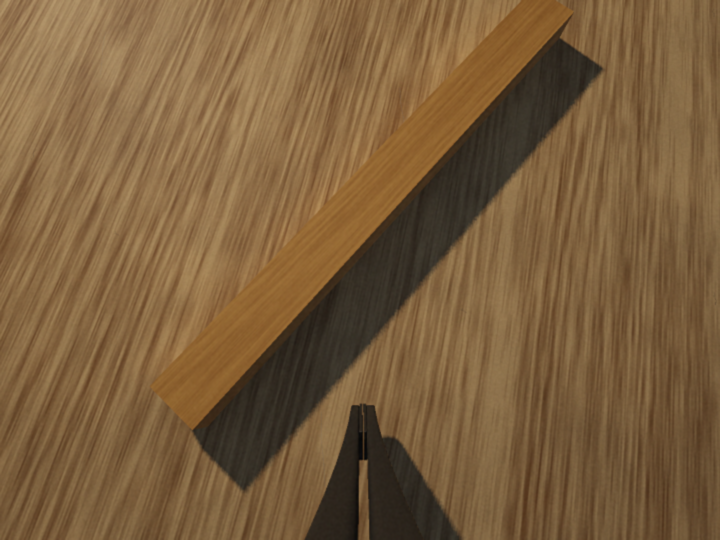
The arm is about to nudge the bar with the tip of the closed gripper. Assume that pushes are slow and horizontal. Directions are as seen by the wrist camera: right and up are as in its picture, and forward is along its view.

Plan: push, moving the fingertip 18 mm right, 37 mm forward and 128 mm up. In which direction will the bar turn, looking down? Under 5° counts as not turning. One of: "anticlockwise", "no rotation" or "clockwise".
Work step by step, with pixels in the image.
The push goes from [363, 415] to [399, 117].
In the image, it goes mostly up.
The center of mass is at [388, 182].
The push's line passes through the center of mass.
Pushing up, through the center of mass, slides it with almost no turn.
Answer: no rotation
